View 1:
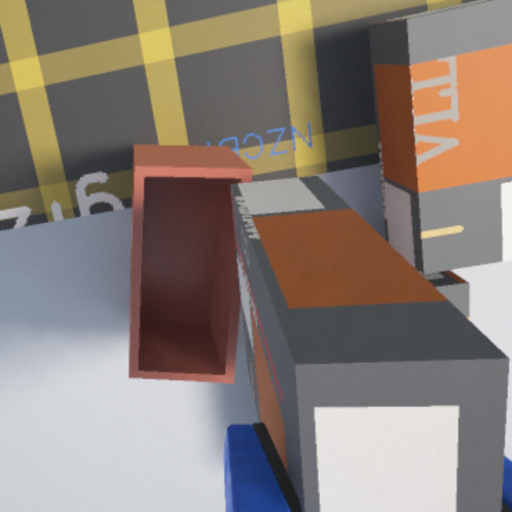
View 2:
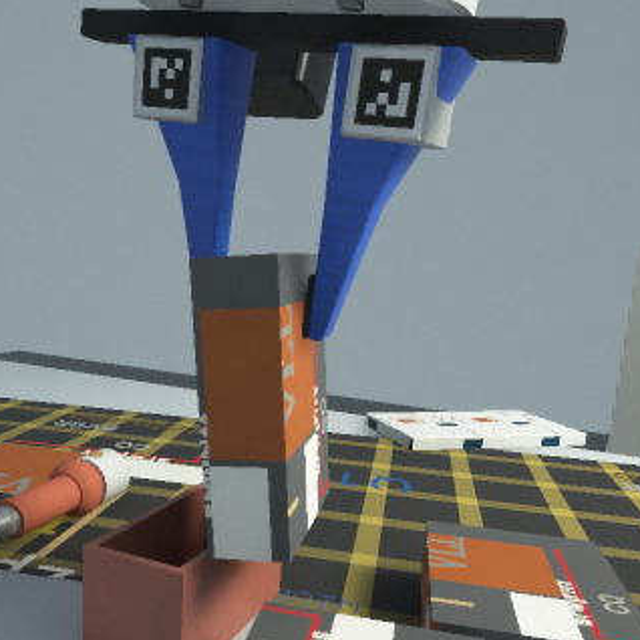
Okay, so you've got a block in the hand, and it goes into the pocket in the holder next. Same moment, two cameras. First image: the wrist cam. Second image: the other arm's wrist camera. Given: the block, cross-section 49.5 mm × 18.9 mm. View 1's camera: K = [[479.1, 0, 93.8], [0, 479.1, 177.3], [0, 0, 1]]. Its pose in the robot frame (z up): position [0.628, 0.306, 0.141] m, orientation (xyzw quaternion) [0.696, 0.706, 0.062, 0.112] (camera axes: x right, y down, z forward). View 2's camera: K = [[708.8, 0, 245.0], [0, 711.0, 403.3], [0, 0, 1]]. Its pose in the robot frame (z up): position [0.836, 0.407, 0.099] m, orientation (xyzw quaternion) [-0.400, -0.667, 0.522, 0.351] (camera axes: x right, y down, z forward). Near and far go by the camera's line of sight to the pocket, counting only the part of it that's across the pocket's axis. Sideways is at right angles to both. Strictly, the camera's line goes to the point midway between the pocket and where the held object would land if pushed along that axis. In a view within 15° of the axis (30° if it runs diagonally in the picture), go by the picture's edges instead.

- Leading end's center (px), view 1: [280, 278]
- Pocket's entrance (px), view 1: [186, 280]
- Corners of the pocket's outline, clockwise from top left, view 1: [144, 176], [241, 178], [225, 375], [138, 370]
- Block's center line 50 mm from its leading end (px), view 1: [351, 444]
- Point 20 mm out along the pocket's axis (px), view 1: [197, 323]
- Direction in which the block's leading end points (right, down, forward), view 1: [0.17, -0.26, 0.95]
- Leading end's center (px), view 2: [275, 520]
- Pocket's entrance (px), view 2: [194, 520]
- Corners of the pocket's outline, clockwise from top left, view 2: [96, 545], [206, 484], [275, 499], [179, 567]
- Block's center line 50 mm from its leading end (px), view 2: [266, 322]
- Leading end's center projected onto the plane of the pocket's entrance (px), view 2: [274, 533]
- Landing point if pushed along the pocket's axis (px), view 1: [276, 272]
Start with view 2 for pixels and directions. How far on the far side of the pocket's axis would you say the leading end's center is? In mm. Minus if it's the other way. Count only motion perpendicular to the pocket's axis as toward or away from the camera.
-7
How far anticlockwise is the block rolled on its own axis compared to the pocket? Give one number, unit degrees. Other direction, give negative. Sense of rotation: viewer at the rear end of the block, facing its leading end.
+9.4
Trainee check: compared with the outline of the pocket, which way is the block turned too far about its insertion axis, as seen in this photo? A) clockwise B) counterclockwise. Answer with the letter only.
B
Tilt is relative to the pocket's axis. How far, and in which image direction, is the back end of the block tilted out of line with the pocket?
5.7° to the left
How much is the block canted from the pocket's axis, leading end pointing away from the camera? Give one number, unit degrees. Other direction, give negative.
-1.1
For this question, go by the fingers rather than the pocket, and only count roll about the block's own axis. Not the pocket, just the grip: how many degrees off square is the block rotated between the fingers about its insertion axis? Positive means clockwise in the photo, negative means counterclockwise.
-9.4°
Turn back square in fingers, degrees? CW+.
+9.4°
